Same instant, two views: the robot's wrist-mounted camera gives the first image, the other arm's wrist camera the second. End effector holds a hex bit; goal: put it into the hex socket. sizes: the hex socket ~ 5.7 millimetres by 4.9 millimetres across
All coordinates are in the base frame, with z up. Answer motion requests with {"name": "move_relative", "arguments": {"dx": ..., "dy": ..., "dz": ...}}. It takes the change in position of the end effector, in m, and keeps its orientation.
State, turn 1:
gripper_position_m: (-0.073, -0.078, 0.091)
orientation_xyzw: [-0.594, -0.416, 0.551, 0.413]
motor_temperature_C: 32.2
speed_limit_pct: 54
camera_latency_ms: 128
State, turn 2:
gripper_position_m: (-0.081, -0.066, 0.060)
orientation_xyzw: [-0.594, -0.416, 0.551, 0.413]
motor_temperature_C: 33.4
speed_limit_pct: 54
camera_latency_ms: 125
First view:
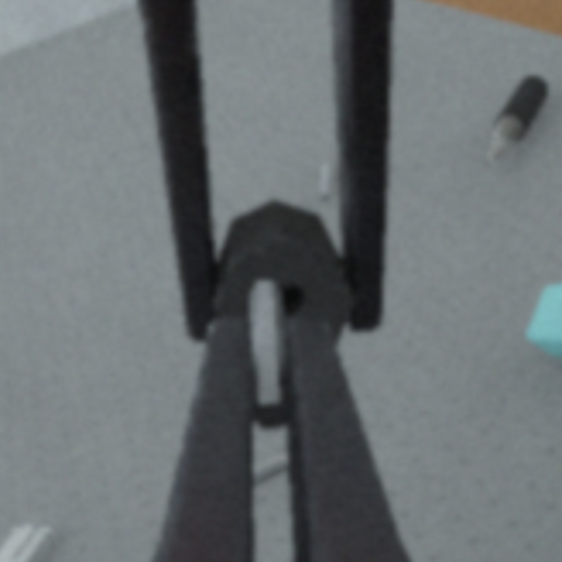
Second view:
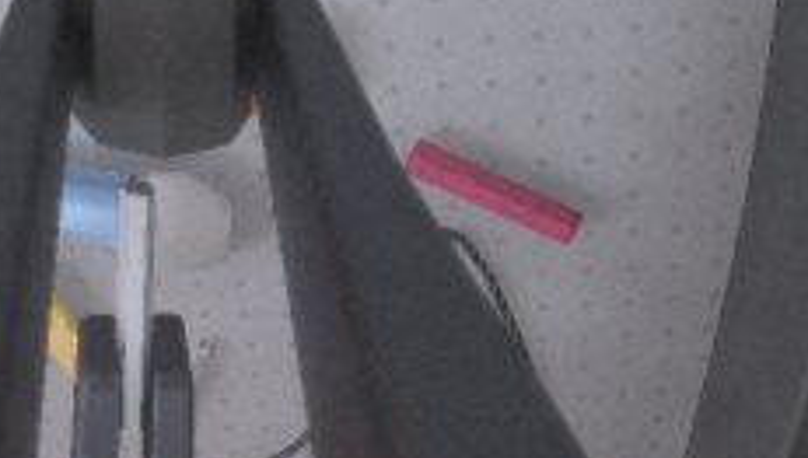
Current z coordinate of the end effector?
0.060 m
